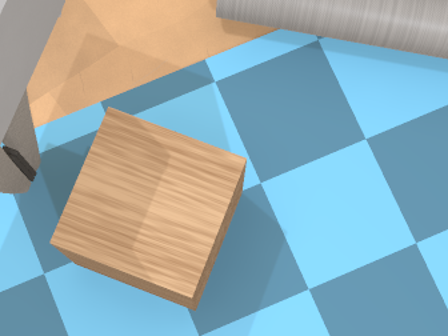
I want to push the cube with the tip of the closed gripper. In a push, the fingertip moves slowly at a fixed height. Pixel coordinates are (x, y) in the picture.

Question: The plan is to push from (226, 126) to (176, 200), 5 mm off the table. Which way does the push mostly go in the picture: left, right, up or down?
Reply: down

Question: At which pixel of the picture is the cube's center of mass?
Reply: (154, 215)

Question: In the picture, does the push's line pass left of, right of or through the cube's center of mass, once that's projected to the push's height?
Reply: Through it

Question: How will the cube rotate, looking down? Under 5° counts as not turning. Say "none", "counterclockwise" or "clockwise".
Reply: none
